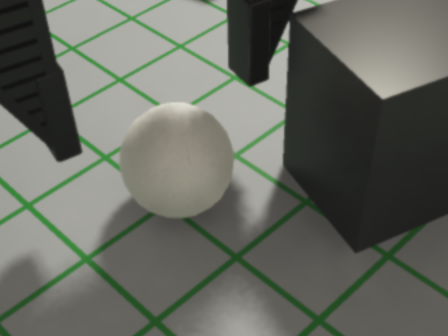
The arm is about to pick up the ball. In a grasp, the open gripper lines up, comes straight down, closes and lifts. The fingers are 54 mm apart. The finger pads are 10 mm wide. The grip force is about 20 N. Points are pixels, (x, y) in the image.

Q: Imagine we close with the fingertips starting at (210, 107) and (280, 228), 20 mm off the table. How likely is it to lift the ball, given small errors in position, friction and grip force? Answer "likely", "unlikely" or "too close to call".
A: unlikely
